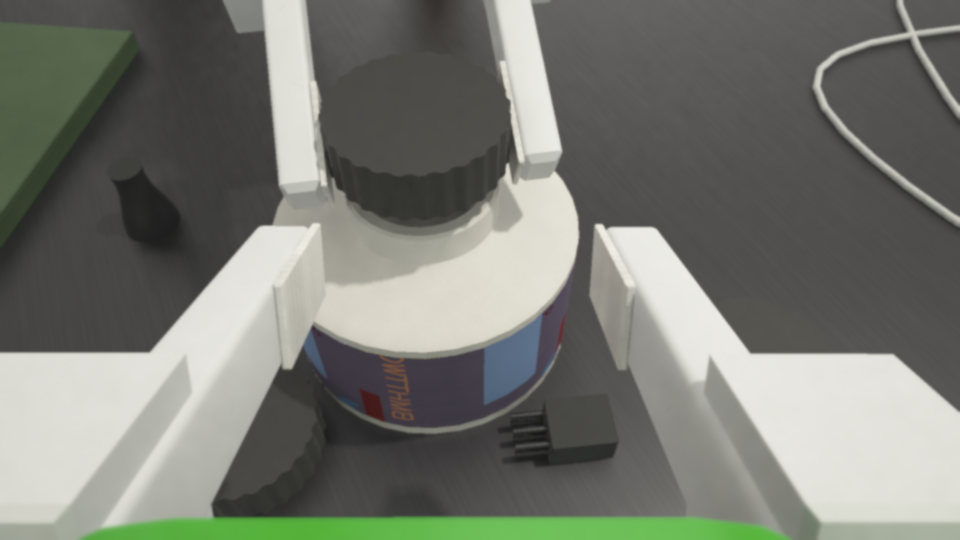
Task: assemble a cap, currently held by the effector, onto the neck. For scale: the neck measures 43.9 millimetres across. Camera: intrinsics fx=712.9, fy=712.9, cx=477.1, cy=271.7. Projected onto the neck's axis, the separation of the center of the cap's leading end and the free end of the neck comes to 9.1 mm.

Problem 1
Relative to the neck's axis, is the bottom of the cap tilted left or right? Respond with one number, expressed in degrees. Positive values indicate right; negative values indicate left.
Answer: 0
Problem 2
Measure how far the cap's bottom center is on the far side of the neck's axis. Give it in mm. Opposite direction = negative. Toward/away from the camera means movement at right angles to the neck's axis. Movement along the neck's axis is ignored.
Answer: 1
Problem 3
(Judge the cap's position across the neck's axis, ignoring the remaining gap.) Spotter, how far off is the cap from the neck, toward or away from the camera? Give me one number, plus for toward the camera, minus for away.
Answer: -1 mm
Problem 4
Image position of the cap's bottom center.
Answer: (419, 153)
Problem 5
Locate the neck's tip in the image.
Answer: (421, 179)
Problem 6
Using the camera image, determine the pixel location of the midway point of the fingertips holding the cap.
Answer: (424, 185)
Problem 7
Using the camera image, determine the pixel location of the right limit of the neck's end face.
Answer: (495, 173)
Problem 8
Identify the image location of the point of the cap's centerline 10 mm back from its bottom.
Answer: (416, 125)
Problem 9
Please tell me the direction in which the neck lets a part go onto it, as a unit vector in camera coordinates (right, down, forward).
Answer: [0.00, 0.62, 0.79]
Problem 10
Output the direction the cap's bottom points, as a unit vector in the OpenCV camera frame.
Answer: [0.00, 0.62, 0.79]
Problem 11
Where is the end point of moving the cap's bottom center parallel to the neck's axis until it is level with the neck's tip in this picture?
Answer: (421, 177)
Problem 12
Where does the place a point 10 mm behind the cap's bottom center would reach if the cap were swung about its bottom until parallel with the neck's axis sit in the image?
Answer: (416, 125)
